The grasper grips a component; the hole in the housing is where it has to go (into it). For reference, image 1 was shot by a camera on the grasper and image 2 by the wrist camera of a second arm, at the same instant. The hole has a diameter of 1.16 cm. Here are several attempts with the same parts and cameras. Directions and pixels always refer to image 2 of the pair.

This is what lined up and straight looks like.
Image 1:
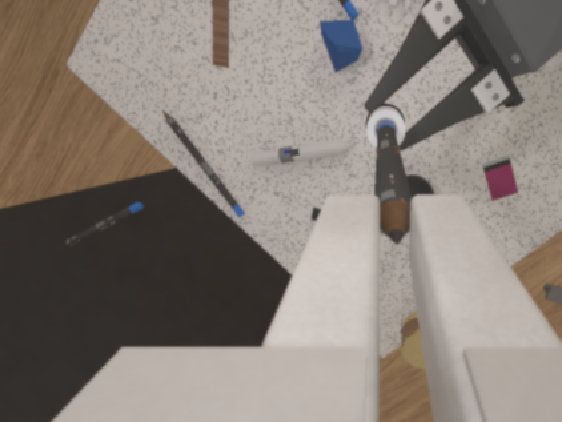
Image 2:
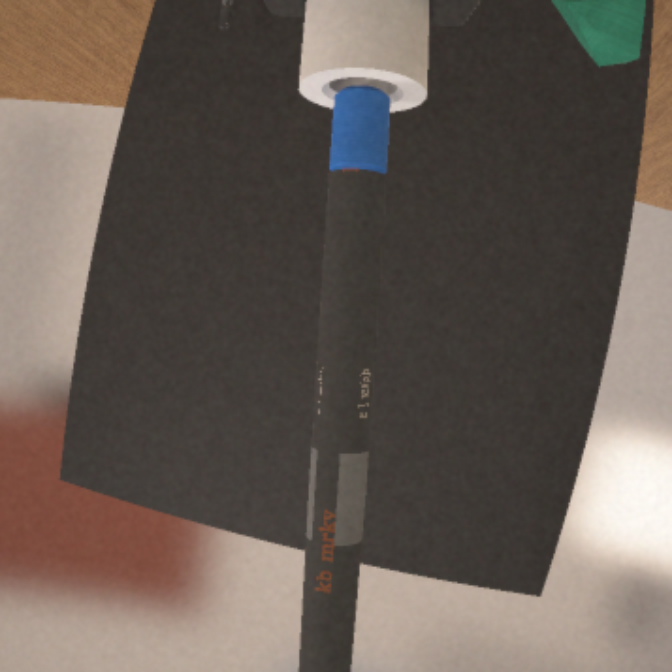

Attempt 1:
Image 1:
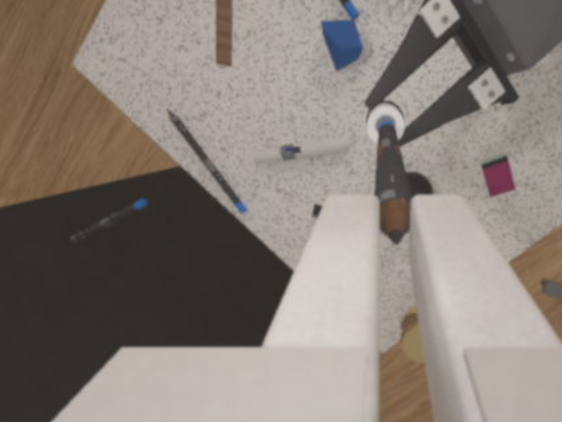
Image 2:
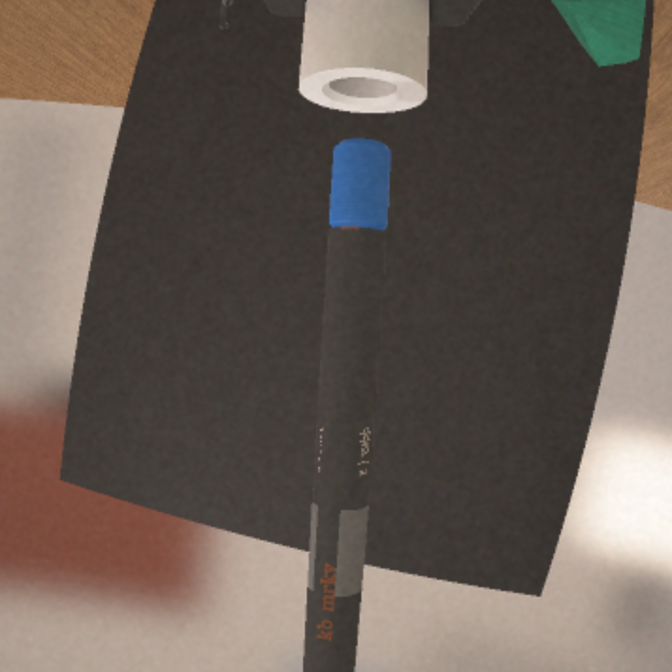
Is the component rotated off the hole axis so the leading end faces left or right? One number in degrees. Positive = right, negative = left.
0

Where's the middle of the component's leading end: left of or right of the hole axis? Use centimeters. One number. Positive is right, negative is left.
0.05
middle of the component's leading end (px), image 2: (362, 144)

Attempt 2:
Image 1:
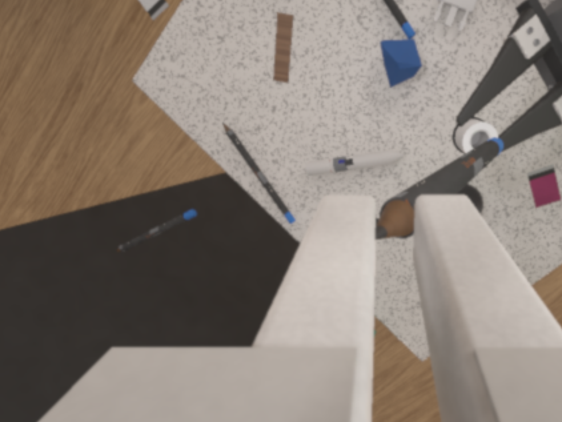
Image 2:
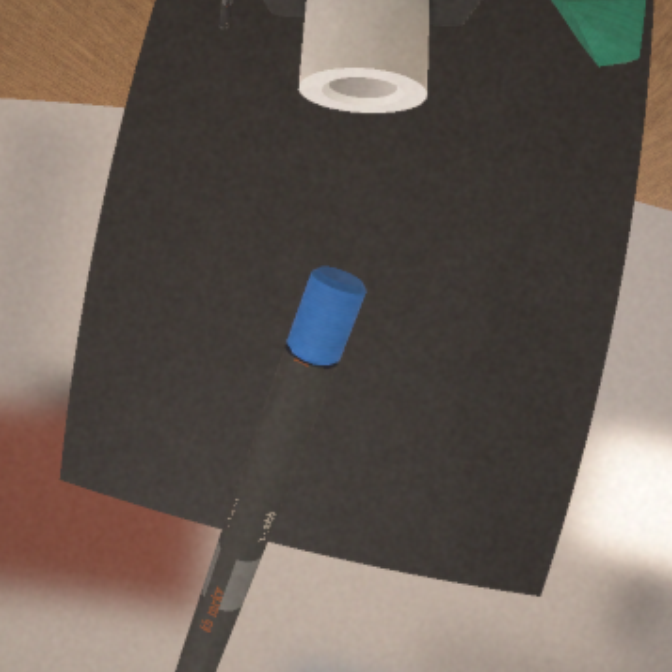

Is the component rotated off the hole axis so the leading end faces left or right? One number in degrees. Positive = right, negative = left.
16

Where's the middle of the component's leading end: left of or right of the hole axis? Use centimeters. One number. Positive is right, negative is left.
-0.17
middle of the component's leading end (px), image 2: (341, 276)

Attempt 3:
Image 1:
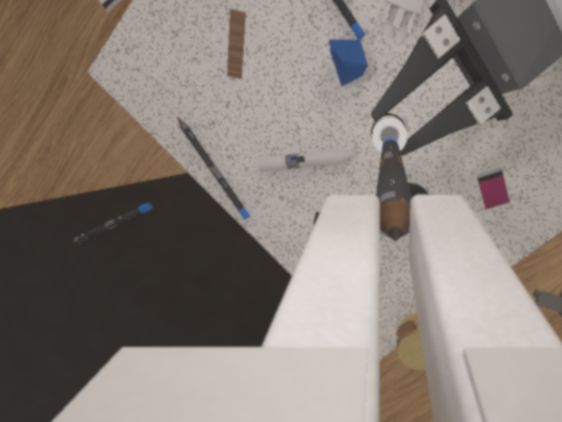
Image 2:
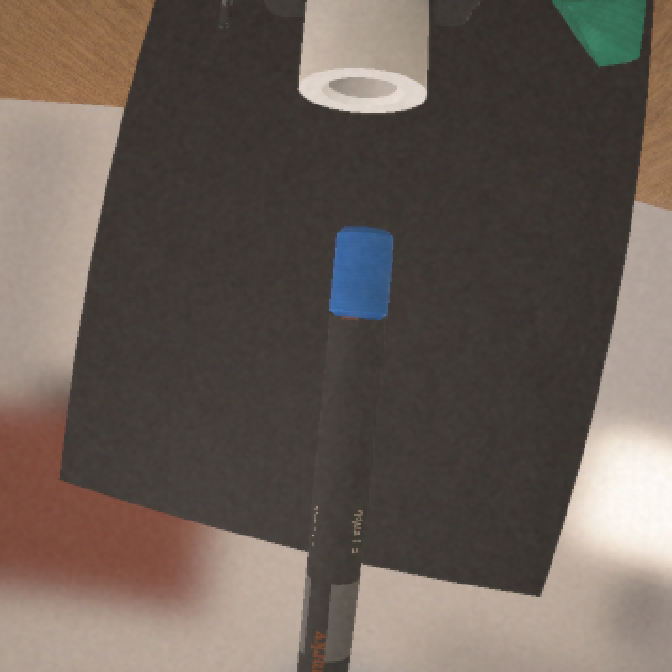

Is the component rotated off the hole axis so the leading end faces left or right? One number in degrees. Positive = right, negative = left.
2

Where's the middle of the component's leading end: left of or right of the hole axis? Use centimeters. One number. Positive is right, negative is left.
0.19
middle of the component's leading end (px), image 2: (365, 230)

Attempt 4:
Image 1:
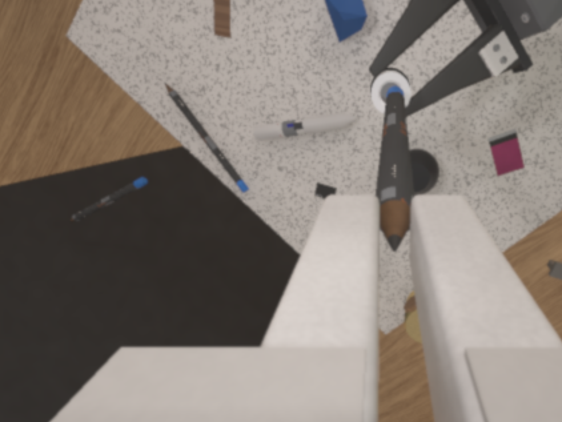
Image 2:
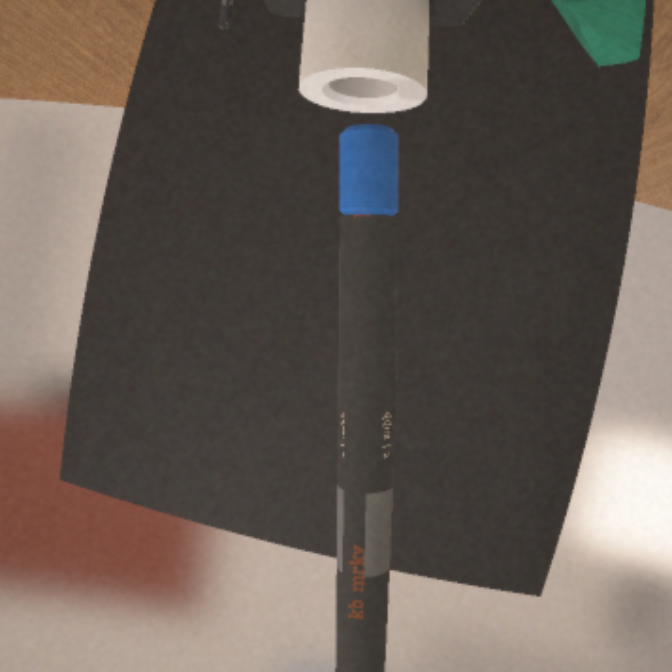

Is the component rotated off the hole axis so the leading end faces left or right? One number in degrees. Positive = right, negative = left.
-3

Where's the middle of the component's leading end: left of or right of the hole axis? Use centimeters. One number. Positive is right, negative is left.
0.14
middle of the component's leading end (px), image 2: (369, 129)
